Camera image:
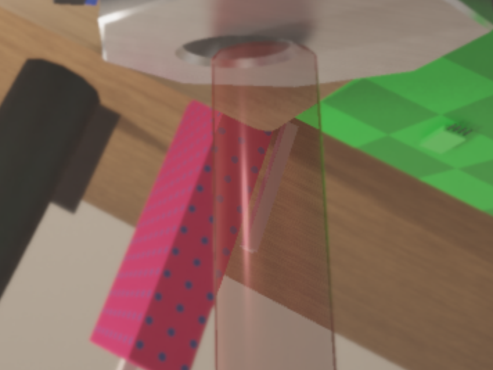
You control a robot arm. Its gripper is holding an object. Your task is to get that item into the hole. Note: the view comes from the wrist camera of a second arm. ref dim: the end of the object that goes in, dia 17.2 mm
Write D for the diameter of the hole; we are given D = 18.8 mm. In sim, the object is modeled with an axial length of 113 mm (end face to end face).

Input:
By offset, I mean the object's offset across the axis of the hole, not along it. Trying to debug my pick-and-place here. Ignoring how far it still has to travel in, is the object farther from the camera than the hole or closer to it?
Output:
Closer
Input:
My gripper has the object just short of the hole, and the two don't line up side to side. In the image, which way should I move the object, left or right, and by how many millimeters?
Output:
Left, 4.5 mm
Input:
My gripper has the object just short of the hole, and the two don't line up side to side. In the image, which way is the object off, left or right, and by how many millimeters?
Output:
Right, 4.5 mm
